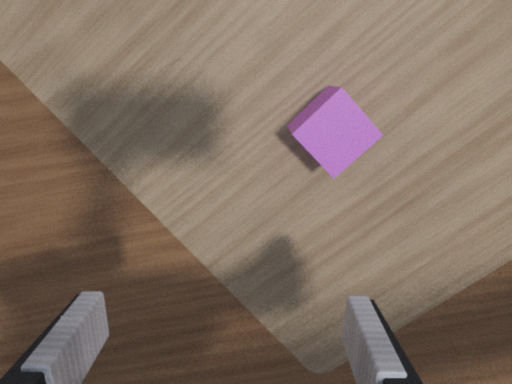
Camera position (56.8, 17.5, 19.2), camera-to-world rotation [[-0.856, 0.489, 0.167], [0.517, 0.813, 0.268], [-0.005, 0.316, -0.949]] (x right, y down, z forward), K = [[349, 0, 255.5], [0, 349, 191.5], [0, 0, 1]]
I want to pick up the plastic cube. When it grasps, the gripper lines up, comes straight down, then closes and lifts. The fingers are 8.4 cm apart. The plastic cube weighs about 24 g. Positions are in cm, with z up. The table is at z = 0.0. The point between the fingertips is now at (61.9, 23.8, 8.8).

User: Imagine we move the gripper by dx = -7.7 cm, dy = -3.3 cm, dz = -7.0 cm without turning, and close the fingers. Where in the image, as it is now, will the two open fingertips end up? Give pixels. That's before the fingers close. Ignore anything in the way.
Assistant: (248, 101) and (422, 104)

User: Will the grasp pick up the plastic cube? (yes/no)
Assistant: no

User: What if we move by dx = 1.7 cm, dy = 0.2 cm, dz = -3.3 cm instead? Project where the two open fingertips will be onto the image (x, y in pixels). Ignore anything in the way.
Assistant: (109, 286) and (294, 290)

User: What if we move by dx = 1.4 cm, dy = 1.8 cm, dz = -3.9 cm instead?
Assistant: (140, 300) and (315, 303)

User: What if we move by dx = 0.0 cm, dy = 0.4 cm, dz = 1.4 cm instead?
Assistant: (96, 349) and (358, 354)
